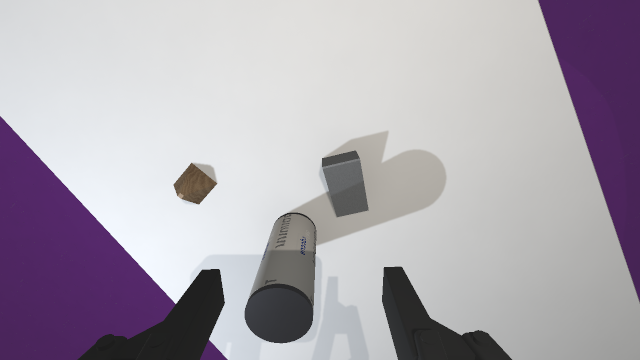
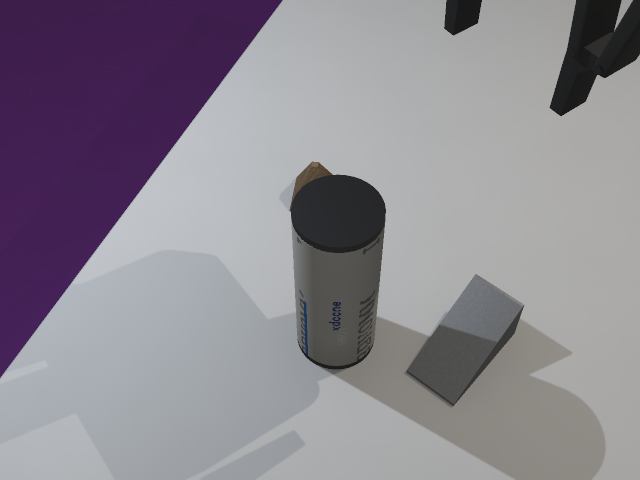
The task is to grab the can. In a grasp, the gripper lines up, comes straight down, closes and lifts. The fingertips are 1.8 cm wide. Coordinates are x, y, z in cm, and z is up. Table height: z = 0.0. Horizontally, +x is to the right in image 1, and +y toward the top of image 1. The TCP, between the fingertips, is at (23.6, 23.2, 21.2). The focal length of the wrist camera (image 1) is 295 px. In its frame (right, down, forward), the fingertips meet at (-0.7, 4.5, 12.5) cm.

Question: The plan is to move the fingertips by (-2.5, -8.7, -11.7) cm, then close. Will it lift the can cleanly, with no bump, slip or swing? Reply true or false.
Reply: true
